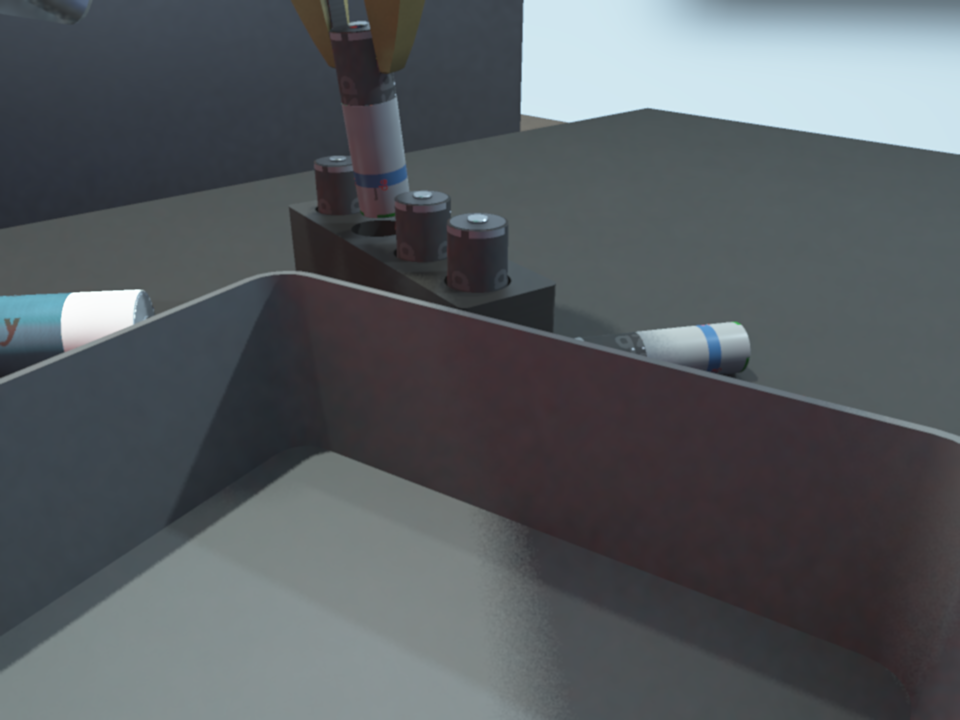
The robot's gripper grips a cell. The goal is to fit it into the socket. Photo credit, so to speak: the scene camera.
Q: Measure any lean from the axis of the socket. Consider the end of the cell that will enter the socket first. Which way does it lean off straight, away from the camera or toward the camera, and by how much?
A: Away from the camera, 4°
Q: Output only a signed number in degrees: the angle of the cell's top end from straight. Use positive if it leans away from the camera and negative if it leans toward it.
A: -4
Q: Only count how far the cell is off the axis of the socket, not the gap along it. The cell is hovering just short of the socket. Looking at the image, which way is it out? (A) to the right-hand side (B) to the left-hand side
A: A
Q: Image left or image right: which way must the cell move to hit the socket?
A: Image left
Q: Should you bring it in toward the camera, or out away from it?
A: Out away from it
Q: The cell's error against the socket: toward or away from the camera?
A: Toward
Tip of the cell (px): x=385, y=209
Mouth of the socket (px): x=379, y=228
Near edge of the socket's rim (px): x=379, y=236
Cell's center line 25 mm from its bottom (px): x=376, y=149
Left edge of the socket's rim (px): x=351, y=229
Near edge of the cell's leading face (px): x=386, y=218
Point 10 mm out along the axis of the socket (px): x=378, y=204
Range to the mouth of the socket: 33.6 cm
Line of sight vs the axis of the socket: 73°
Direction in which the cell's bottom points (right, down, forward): [0.08, 0.85, 0.53]
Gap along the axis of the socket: 8.7 mm
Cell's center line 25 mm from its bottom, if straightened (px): x=382, y=147
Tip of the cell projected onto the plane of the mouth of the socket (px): x=387, y=230
